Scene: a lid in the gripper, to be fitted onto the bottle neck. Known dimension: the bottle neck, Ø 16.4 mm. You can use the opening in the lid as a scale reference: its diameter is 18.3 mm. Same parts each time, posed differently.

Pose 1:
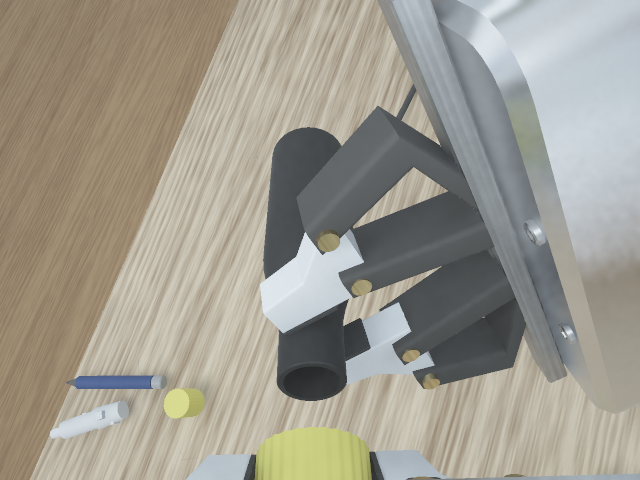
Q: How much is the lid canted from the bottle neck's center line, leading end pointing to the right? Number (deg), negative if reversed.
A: 0.0
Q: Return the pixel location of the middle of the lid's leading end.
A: [313, 454]
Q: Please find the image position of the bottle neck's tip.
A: [311, 383]

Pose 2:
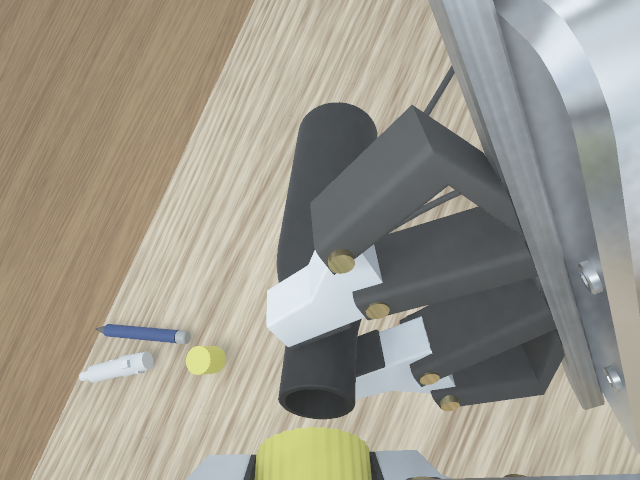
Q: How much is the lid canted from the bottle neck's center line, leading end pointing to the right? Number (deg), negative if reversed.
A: -5.4
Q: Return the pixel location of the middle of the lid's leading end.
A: [313, 454]
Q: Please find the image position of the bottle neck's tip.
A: [316, 403]

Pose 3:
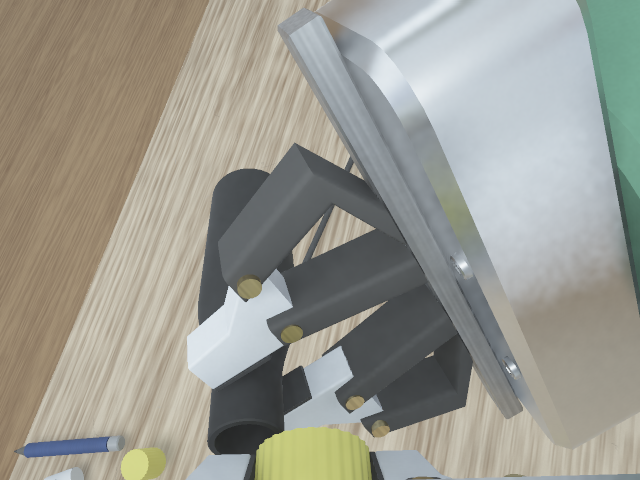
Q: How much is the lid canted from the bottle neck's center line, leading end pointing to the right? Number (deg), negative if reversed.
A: 4.5
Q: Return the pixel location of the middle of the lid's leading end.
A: [313, 454]
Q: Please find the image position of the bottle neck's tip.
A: [246, 442]
